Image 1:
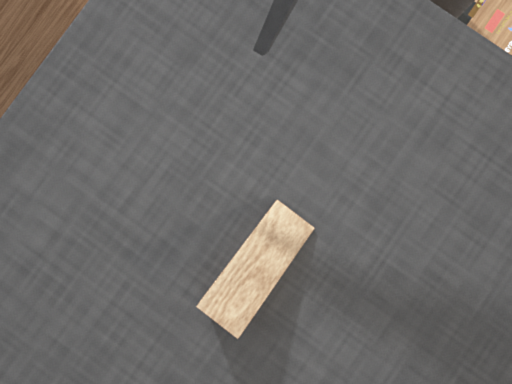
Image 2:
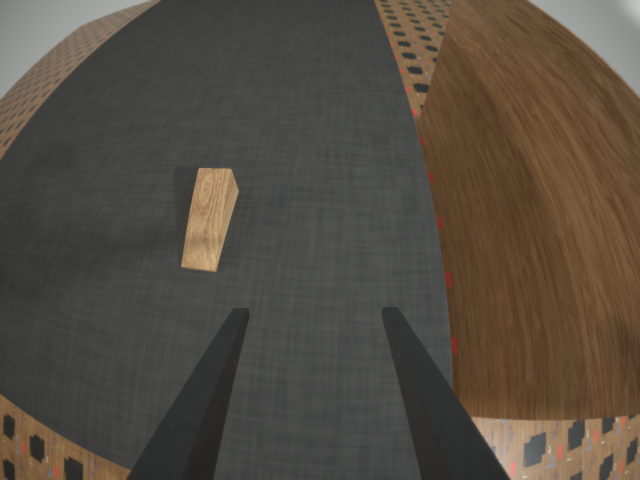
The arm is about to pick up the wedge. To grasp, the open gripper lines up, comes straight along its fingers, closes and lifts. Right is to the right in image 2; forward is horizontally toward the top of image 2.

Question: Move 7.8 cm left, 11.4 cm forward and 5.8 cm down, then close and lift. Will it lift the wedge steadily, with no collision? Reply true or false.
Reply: true
